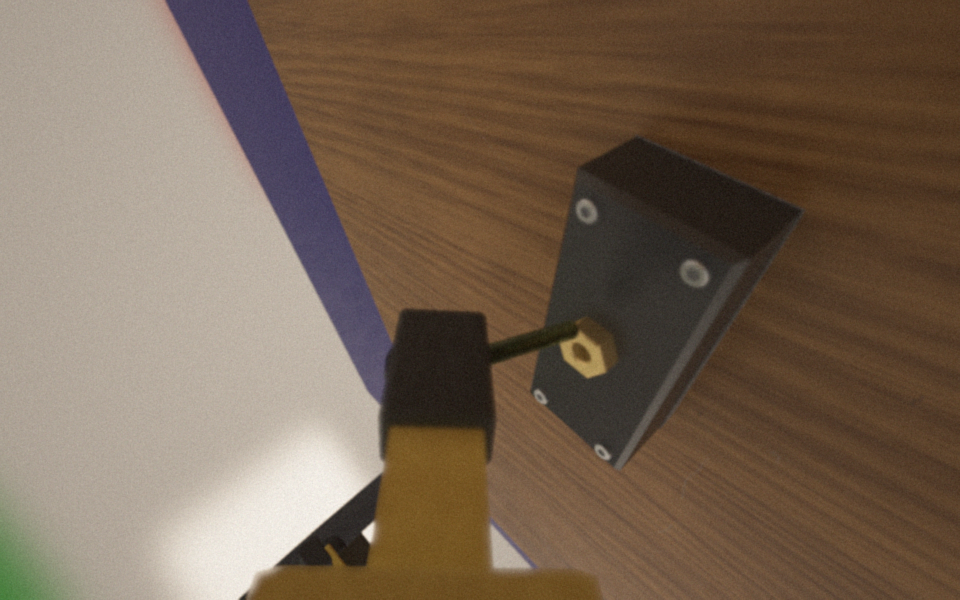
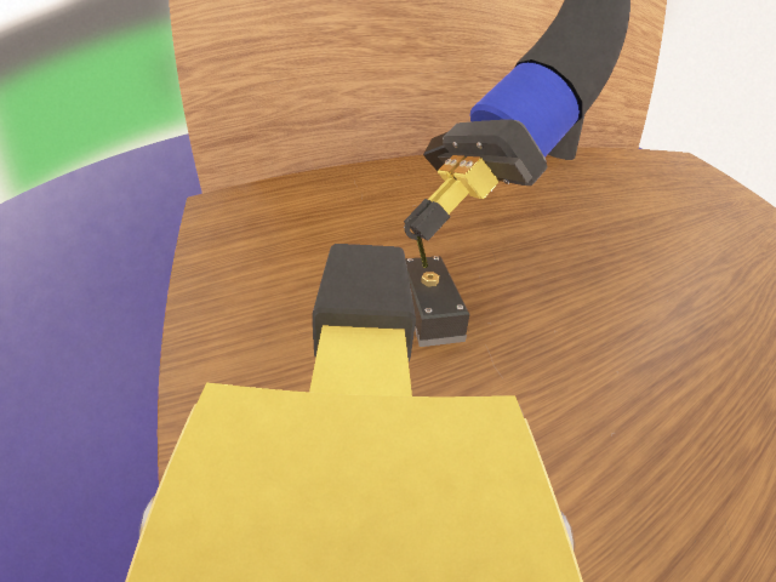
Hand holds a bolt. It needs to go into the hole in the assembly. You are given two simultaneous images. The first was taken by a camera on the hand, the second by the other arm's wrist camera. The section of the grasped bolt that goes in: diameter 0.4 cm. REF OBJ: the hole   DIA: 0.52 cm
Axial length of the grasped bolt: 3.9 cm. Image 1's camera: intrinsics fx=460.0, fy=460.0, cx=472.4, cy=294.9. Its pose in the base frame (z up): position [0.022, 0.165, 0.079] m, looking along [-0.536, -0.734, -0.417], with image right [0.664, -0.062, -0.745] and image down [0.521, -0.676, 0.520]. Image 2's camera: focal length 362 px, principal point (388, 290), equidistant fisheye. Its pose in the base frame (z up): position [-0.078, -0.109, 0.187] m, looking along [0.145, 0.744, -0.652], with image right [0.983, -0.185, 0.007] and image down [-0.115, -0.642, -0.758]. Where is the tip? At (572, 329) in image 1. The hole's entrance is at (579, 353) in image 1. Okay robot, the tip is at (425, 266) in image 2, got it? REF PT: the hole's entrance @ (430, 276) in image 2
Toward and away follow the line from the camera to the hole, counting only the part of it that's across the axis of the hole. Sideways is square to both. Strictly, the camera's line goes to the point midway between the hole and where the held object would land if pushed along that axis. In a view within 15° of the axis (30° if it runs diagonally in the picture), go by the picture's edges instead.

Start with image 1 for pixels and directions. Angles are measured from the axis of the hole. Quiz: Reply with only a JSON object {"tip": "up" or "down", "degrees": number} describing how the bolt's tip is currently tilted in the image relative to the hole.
{"tip": "down", "degrees": 16}
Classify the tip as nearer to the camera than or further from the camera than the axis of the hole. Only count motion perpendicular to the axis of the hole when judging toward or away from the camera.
nearer
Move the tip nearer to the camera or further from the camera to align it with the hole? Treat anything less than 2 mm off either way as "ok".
further
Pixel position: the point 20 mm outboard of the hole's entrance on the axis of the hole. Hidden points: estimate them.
(514, 408)
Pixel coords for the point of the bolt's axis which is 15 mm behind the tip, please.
(511, 348)
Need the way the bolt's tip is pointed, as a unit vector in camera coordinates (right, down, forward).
[0.86, -0.20, 0.47]
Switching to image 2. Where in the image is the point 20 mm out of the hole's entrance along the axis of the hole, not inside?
(432, 252)
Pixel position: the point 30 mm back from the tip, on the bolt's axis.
(416, 228)
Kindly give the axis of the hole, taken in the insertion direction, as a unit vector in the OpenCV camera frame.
[0.00, 0.81, 0.59]
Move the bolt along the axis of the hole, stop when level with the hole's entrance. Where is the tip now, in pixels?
(425, 269)
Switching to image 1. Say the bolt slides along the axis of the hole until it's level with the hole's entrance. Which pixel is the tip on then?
(581, 322)
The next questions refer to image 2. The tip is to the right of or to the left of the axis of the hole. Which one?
left
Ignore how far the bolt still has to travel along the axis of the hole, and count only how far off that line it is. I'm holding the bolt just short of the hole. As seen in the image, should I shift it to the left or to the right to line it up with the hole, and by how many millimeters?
To the right, 4 mm
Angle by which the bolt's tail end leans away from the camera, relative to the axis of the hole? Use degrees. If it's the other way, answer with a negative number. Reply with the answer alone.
7
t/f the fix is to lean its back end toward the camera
true
